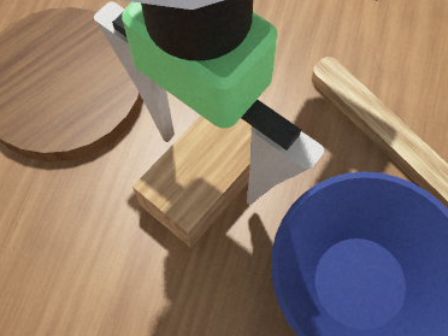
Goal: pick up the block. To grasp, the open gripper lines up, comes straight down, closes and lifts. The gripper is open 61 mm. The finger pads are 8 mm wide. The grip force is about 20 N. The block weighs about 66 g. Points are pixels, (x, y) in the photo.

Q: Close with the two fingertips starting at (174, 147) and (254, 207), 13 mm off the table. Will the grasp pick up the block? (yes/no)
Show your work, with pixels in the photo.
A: Way in: clear.
The fingers overlap it by 19 mm from their tips.
Width at the pads: 41 mm
Once gripped, the pads press on it head-on.
Weight: about 66 g
Center of mass: (210, 165), 4 mm horizontally from the middle of where it's gripped
The pads can hold that.
Answer: yes
